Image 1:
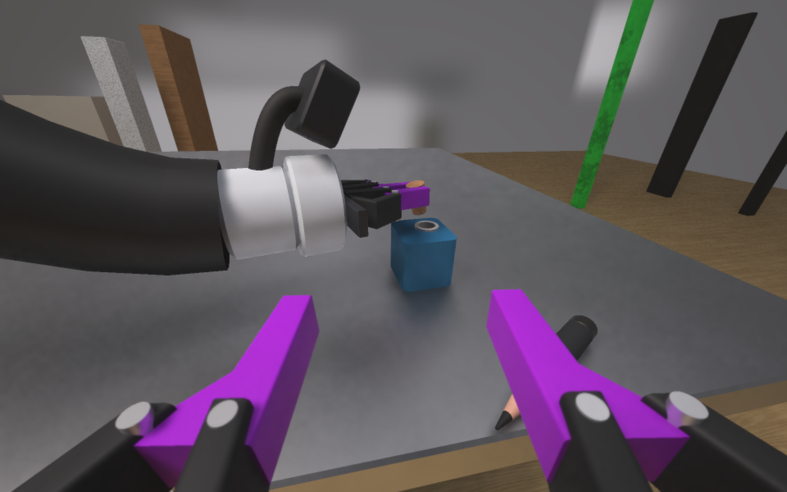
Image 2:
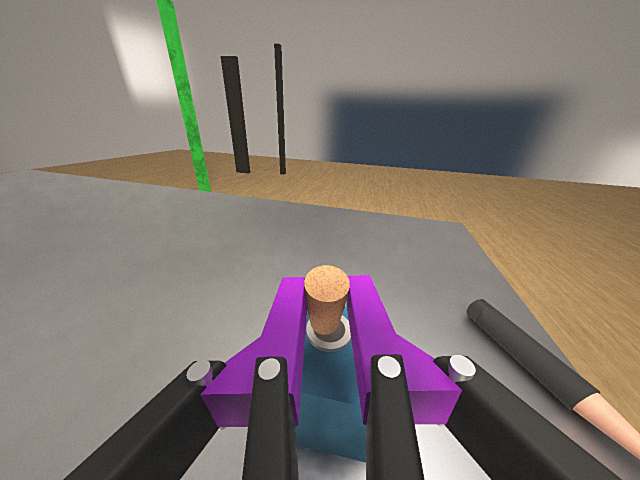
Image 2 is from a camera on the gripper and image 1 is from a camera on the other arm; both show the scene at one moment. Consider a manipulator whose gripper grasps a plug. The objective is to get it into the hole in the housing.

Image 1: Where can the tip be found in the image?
[419, 212]
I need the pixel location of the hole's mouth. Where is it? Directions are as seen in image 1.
[426, 225]
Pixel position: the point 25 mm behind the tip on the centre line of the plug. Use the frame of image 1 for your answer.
[415, 184]
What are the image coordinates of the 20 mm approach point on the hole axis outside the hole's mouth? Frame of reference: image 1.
[428, 203]
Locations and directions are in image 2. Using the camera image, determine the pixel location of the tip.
[324, 320]
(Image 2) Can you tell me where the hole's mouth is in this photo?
[329, 328]
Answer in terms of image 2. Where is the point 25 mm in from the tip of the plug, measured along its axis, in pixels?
[327, 282]
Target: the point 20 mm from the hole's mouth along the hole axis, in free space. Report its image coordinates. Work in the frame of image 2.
[331, 295]
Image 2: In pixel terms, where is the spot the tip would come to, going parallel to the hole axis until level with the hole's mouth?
[323, 340]
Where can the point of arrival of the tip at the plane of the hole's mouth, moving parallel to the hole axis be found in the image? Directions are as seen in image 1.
[418, 225]
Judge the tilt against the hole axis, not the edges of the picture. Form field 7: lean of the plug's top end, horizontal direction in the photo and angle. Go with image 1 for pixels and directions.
Left, 11°
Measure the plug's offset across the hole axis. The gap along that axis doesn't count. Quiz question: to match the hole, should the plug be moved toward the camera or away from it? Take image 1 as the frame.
Away from it
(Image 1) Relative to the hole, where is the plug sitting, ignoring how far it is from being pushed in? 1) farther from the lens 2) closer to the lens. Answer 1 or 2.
2
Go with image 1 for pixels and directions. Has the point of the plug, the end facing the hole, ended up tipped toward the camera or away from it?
Away from it
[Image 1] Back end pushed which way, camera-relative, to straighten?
Away from the camera.
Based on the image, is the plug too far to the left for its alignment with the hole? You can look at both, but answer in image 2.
Yes
